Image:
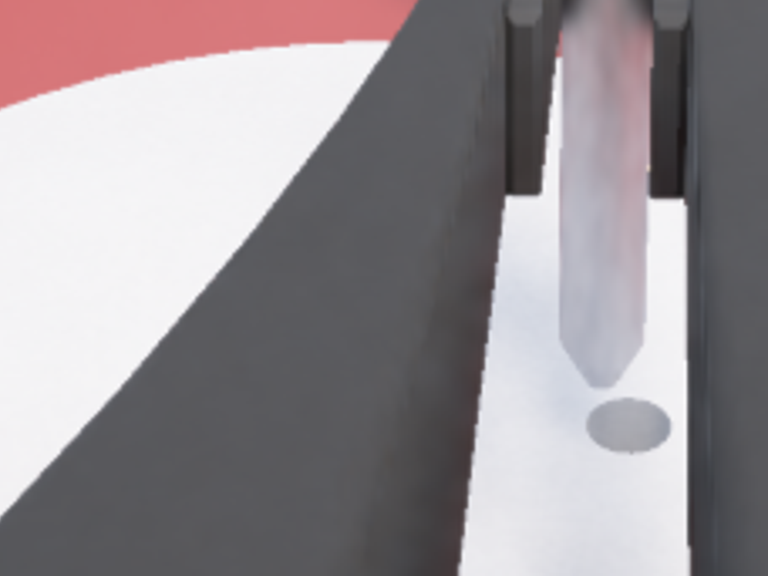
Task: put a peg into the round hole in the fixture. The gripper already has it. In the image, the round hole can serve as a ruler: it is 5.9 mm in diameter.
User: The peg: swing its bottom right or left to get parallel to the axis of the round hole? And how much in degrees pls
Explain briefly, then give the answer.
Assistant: Bottom at [601, 379]
20 mm back along its center line: [605, 107]
If it were straight, that would be at [605, 107]
The difference has a component of 0.0 px right
At about 16.25 px/mm, that's 0.0 / 16.25 = 0.0 mm
Its back end leans asin(0.0 / 20) = 0° that way
Answer: 0°

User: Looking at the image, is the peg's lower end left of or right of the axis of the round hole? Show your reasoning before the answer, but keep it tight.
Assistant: Bottom at [601, 379], round hole at [628, 425]
Gap along the axis ≈ 6.4 mm
Pushed straight in, it lands at [600, 460]
Its miss has a component of 27.5 px left
Scale that way ≈ 14.92 px/mm
Offset = 27.5 / 14.92 = 1.8 mm
Answer: Left

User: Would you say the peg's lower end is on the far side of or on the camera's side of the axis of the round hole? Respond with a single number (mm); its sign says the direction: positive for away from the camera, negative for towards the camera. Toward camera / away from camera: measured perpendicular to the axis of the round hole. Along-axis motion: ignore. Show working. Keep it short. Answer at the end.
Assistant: Bottom at [601, 379], round hole at [628, 425]
Gap along the axis ≈ 6.4 mm
Pushed straight in, it lands at [600, 460]
Its miss has a component of 36.1 px towards the camera
Scale that way ≈ 9.83 px/mm
Offset = 36.1 / 9.83 = 3.7 mm
Answer: -3.7

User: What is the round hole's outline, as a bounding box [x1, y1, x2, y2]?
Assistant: [585, 397, 671, 453]
